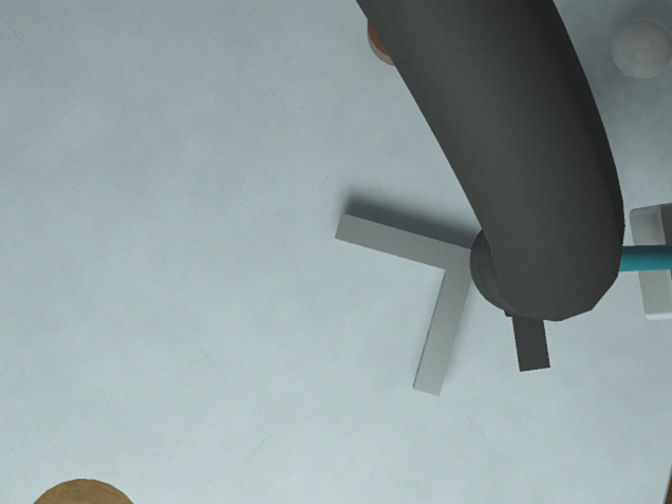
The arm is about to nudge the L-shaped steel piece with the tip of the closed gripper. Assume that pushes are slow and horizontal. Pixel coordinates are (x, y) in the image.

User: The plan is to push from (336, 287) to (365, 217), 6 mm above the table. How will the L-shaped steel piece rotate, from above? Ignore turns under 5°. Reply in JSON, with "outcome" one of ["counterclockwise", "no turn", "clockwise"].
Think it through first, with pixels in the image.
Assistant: In the image, it goes mostly up.
The center of mass is at (422, 285).
The push's line passes left of the center of mass.
Pushing up, left of the center of mass, turns it clockwise.
Answer: {"outcome": "clockwise"}
